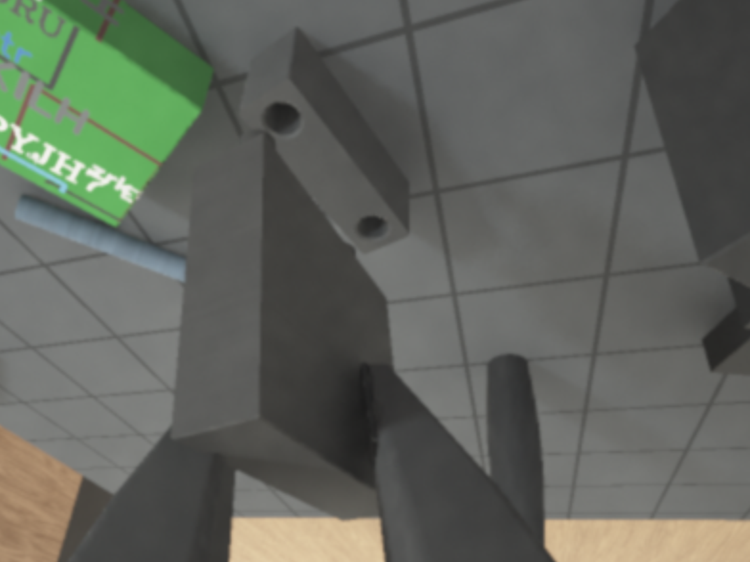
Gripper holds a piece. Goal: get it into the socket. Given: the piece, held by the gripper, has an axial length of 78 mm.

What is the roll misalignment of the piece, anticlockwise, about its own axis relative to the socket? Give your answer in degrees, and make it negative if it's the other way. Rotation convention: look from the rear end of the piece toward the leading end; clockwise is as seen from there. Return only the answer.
-8

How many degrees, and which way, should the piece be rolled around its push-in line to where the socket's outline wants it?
8° counterclockwise.

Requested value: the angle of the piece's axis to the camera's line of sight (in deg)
46

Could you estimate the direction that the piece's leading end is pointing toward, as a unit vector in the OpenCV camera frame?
[0.00, -0.89, 0.45]

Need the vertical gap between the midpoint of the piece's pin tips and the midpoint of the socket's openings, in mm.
14.6

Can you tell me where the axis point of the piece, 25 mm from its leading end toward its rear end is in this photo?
[305, 278]

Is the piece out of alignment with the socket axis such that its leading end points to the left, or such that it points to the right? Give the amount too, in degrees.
7° left

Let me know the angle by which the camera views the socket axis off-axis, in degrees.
41

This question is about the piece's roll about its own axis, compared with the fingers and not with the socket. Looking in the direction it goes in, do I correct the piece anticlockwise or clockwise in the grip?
clockwise

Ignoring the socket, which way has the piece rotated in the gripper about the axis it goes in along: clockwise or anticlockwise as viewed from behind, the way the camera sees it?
anticlockwise

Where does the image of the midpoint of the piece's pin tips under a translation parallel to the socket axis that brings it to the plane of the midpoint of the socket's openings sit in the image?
[308, 165]

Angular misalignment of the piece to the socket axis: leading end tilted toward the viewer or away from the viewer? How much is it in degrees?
2° toward

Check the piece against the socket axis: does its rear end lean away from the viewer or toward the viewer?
Away

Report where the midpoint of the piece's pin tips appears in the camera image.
[303, 202]

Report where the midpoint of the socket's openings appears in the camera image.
[331, 179]

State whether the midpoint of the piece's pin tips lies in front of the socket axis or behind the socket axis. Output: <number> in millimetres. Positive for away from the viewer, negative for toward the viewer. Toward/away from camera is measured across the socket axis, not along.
-4.1

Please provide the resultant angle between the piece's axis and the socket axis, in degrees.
7
